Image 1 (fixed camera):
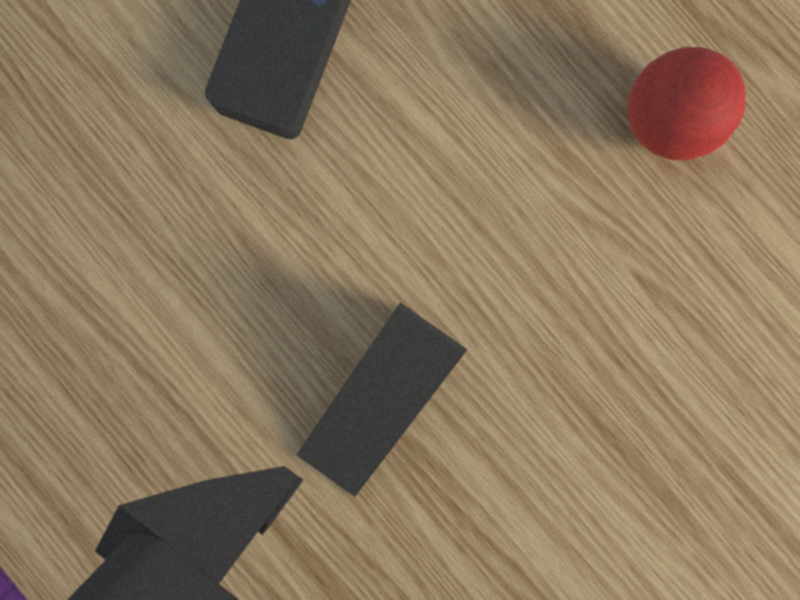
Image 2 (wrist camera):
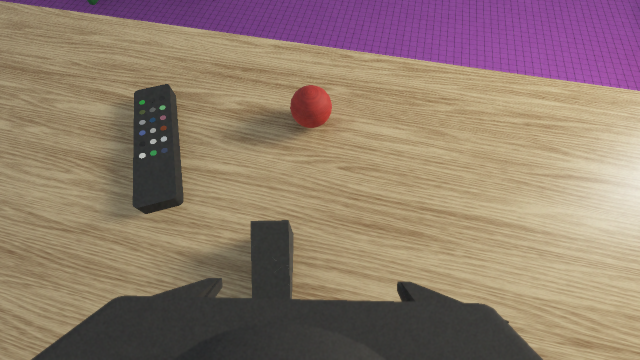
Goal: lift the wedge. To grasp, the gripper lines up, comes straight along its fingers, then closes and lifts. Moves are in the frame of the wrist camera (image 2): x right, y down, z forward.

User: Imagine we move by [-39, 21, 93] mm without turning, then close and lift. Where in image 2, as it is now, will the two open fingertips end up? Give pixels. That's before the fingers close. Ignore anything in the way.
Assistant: [212, 268] and [322, 270]

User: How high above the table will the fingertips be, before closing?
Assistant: 33 mm

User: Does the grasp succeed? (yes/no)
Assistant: no
